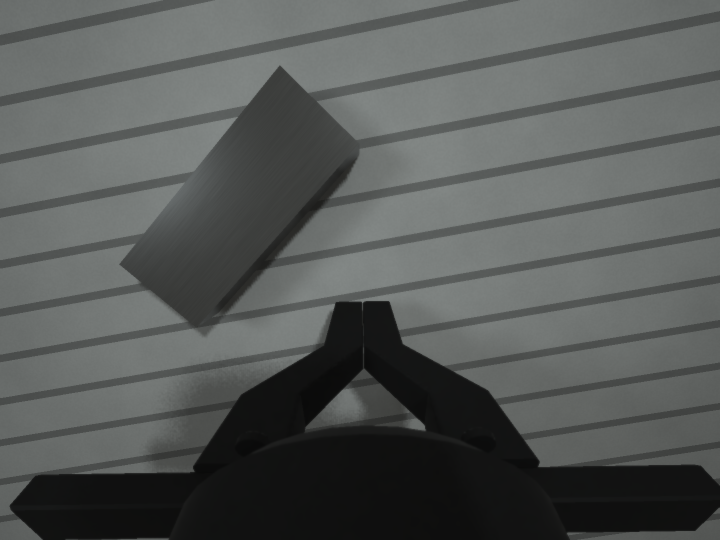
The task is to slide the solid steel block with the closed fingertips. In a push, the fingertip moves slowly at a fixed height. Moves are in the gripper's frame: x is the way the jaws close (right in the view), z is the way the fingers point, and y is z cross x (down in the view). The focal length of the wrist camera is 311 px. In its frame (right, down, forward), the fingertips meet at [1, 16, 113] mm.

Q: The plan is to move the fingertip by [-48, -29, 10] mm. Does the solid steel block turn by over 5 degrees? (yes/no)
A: yes

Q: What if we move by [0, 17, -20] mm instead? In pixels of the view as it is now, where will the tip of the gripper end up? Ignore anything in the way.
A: [364, 391]

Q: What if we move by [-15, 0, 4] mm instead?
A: [321, 308]
